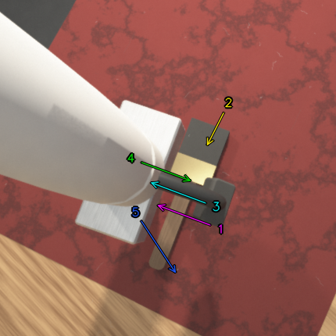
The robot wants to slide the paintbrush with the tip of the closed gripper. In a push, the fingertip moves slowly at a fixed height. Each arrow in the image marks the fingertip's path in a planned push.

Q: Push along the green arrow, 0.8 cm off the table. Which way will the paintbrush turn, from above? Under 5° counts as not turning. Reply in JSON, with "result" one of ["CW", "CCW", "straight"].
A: {"result": "straight"}
